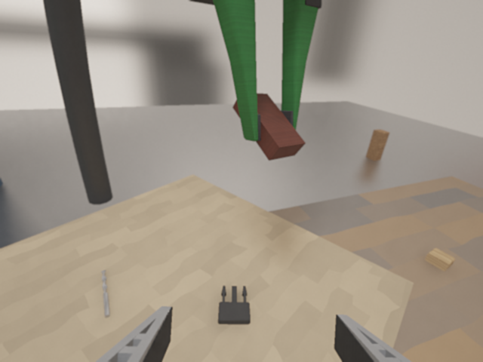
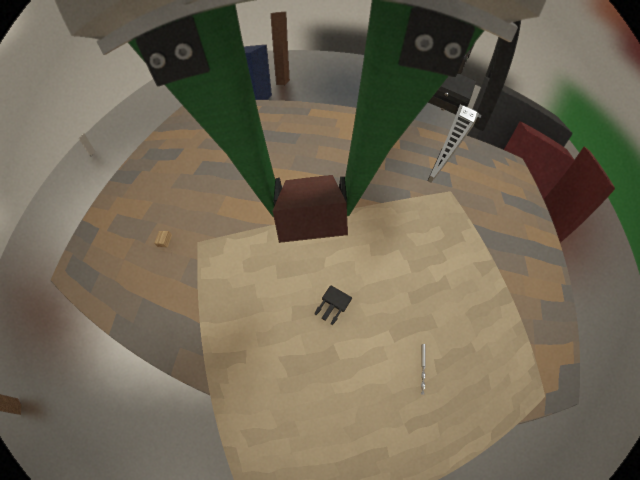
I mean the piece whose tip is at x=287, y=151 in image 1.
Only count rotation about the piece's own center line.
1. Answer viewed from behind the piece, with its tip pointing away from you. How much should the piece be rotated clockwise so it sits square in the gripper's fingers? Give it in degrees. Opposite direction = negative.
5.2
